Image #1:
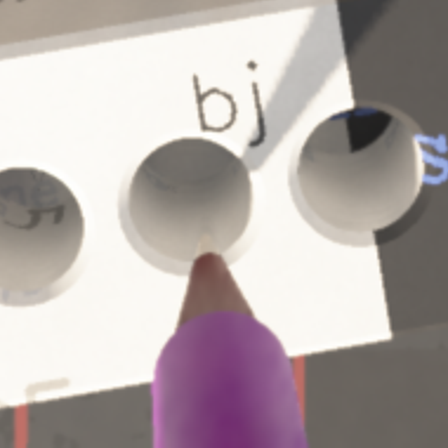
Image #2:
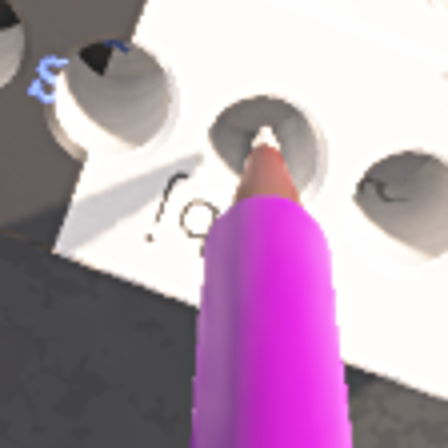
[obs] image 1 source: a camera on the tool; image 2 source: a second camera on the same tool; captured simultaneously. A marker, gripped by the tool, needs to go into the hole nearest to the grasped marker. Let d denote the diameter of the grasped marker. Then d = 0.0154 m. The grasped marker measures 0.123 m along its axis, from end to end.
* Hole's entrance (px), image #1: (191, 203)
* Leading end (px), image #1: (205, 240)
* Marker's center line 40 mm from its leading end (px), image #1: (226, 412)
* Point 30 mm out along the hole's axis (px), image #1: (195, 320)
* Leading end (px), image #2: (264, 132)
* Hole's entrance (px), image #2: (261, 157)
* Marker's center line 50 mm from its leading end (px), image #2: (268, 339)
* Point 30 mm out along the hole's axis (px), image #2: (270, 273)
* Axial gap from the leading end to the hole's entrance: 1.7 mm
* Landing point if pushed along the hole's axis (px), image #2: (264, 127)
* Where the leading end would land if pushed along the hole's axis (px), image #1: (205, 234)
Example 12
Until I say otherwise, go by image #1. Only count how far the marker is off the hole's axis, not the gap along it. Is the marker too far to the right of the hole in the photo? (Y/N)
Y
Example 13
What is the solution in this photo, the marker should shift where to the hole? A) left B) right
A
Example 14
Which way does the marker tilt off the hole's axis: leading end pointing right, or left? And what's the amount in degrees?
Left, 2 degrees
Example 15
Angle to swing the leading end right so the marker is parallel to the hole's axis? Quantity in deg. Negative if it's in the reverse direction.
2
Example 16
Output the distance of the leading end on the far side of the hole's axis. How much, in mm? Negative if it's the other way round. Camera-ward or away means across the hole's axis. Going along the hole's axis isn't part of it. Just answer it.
4.1
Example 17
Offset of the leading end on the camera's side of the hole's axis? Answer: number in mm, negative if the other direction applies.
-4.1
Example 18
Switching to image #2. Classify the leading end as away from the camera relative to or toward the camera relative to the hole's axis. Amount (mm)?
Toward, 4.4 mm
